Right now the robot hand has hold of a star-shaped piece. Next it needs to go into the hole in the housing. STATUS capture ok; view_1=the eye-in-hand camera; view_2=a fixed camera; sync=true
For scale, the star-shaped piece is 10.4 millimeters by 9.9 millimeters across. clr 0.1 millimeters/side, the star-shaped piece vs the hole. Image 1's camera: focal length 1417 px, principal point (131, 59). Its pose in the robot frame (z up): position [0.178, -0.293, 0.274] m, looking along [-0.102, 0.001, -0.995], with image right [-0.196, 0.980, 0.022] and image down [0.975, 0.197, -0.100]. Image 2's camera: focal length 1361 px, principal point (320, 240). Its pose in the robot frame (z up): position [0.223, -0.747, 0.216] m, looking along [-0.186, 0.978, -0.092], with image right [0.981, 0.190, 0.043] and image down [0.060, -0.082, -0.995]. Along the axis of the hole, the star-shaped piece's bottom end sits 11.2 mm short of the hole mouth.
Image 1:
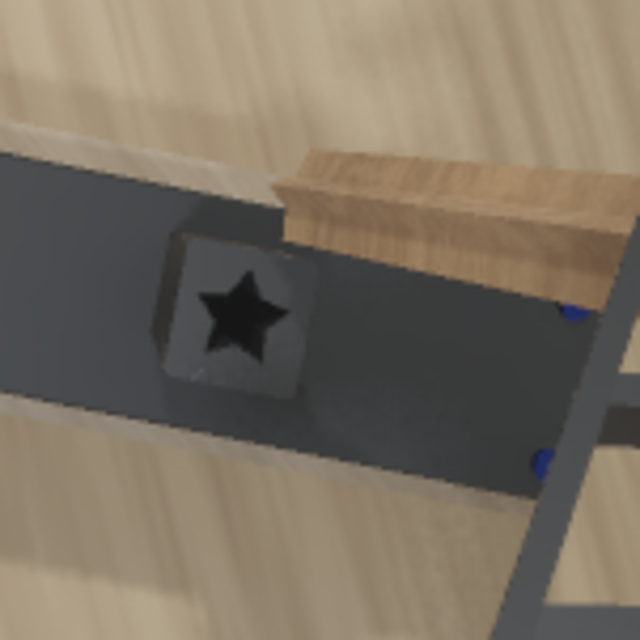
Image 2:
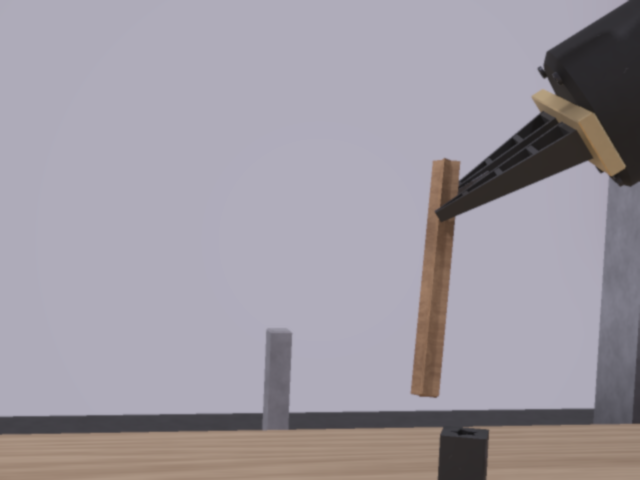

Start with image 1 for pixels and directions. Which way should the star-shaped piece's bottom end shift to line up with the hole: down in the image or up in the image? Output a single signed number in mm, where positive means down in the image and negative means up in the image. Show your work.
Tip at (309, 199), hole at (241, 318)
Gap along the axis ≈ 11.2 mm
Pushed straight in, it lands at (295, 199)
Its miss has a component of 119.0 px up in the image
Scale that way ≈ 8.61 px/mm
Offset = 119.0 / 8.61 = 13.8 mm
Answer: 13.8
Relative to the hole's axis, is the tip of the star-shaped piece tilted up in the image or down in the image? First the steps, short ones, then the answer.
Tip at (309, 199)
50 mm back along its center line: (604, 244)
If it were straight, that would be at (407, 197)
The difference has a component of 47.3 px down in the image
At about 13.29 px/mm, that's 47.3 / 13.29 = 3.6 mm
Its back end leans asin(3.6 / 50) = 4° that way, so its tip points up in the image
Answer: Up
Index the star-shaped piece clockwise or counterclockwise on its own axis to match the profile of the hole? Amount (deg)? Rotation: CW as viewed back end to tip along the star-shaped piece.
Clockwise, 11°
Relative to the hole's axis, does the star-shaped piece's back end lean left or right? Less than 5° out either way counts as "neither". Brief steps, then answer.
Tip at (309, 199)
50 mm back along its center line: (604, 244)
If it were straight, that would be at (407, 197)
The difference has a component of 204.9 px right
At about 13.12 px/mm, that's 204.9 / 13.12 = 15.6 mm
Its back end leans asin(15.6 / 50) = 18° that way, so its tip points left
Answer: Right
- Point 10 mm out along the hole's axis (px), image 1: (250, 325)
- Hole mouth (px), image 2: (464, 432)
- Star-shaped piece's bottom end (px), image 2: (425, 395)
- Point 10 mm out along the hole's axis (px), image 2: (466, 404)
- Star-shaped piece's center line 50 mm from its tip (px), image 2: (438, 259)
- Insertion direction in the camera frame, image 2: [-0.04, 0.99, 0.09]
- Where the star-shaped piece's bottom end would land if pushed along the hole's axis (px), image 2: (424, 426)
